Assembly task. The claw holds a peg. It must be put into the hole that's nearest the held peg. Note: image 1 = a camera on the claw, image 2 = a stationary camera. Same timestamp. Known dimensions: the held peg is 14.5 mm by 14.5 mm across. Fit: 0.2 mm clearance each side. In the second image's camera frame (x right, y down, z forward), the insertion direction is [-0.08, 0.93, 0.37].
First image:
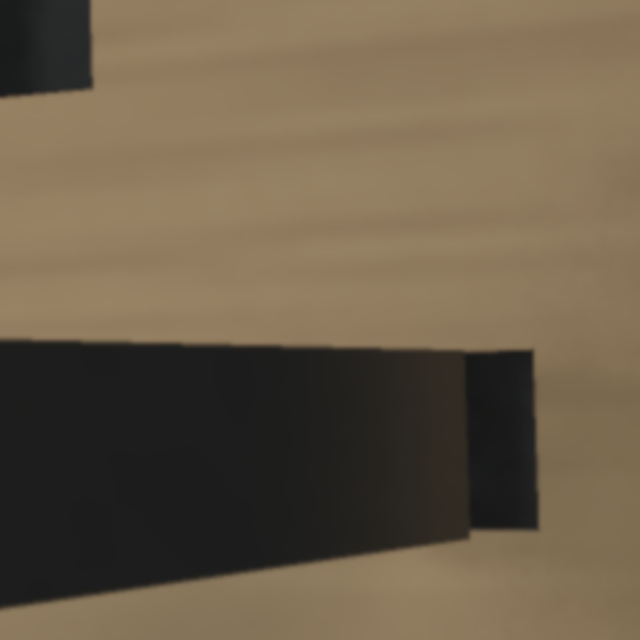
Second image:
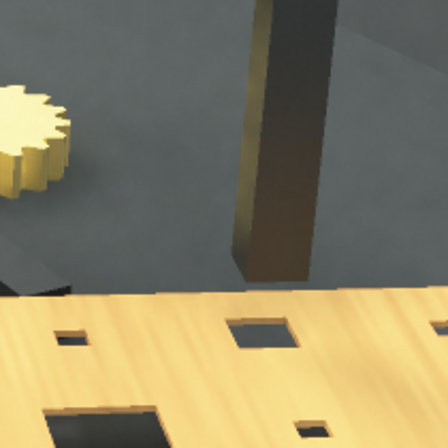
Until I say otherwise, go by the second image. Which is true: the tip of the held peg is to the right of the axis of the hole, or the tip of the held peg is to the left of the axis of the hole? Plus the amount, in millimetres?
Left, 0.1 mm
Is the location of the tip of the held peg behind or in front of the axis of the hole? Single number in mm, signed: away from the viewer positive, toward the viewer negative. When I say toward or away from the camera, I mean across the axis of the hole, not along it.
0.1
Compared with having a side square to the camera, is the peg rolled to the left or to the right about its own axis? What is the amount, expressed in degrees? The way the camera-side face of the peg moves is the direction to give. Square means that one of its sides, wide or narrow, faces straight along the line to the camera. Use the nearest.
Right, 17 degrees
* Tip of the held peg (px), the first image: (377, 446)
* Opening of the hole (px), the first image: (448, 441)
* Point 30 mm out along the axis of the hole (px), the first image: (307, 451)
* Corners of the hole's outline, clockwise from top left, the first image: (361, 354), (533, 348), (539, 531), (366, 531)
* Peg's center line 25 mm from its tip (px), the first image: (245, 453)
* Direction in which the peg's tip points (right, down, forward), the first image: [0.53, 0.01, 0.85]
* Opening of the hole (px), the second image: (262, 332)
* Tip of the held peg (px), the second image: (269, 267)
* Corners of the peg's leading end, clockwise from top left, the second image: (231, 254), (292, 253), (308, 281), (246, 282)
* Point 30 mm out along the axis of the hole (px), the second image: (275, 214)
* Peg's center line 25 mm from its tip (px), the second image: (279, 167)
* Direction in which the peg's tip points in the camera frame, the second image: [-0.07, 0.93, 0.37]
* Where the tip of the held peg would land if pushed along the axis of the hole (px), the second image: (262, 332)
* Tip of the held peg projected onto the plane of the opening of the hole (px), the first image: (450, 441)
